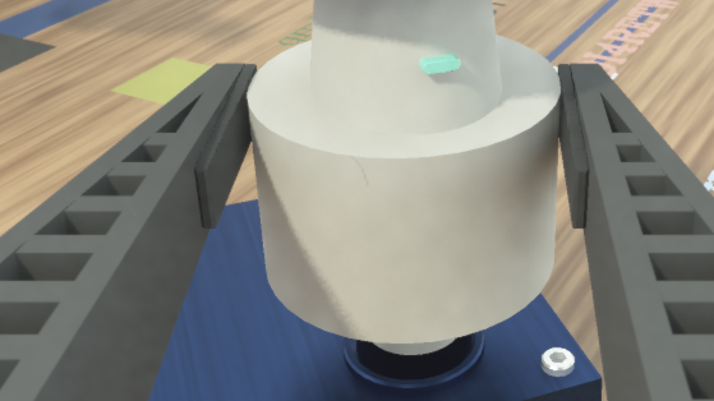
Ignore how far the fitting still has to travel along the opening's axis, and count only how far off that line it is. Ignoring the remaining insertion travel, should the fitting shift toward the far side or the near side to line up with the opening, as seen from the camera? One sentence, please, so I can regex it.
It should shift toward the near side.
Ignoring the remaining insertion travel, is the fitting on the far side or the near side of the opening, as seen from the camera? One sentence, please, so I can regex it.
It is on the far side.
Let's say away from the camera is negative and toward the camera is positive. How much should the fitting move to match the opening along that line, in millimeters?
+1.6 mm
